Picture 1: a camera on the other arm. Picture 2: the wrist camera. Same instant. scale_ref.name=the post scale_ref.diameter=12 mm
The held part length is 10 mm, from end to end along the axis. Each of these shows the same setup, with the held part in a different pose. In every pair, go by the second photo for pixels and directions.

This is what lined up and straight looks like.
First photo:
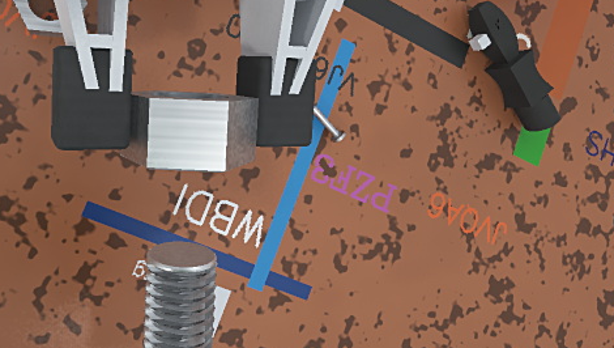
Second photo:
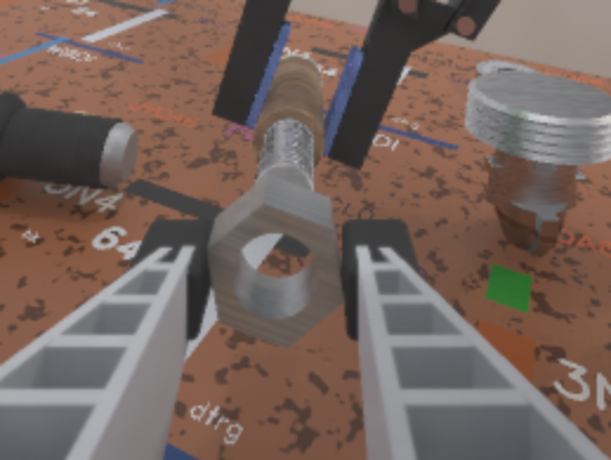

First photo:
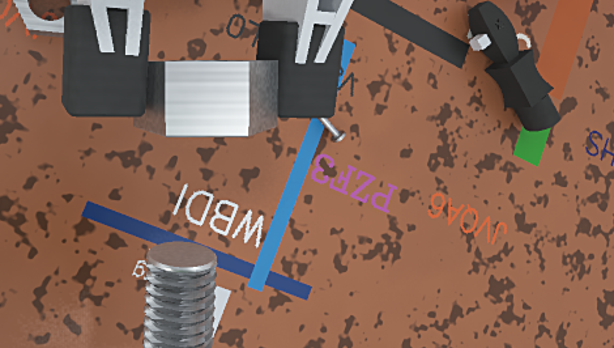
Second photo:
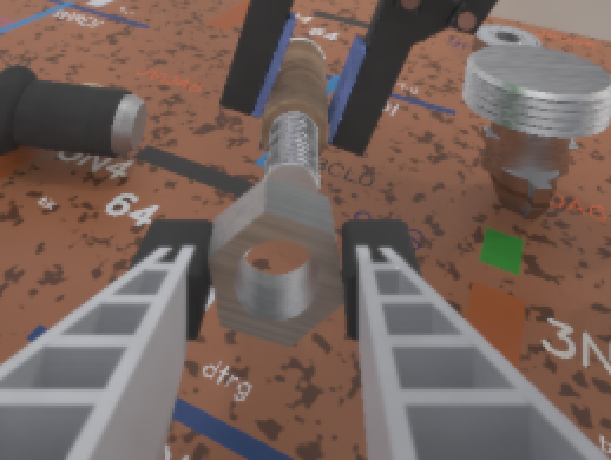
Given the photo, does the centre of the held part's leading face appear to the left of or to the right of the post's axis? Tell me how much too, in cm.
left, 0.2 cm

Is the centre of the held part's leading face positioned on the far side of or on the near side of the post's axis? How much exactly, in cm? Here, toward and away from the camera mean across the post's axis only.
near side, 0.4 cm

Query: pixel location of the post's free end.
(290, 190)

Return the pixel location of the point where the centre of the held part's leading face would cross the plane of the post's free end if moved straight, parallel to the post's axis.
(283, 171)

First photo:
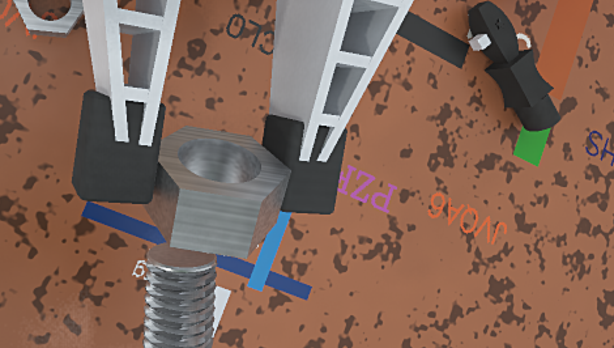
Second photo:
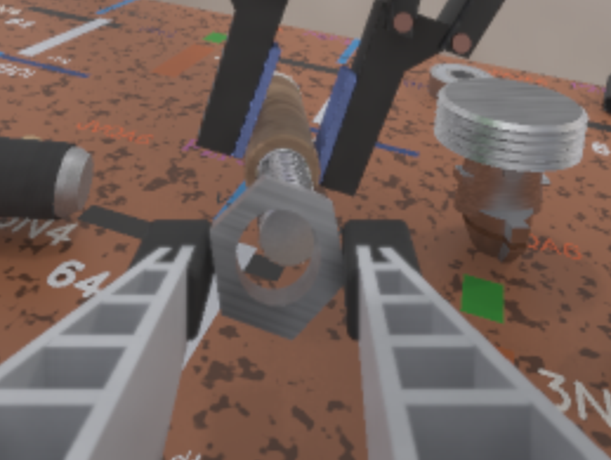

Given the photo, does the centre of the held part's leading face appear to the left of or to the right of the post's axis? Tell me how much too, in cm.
left, 0.3 cm

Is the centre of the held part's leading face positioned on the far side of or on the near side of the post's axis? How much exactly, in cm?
near side, 0.3 cm

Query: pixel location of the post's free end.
(290, 235)

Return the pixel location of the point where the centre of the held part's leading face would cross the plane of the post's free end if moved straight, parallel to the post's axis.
(273, 221)
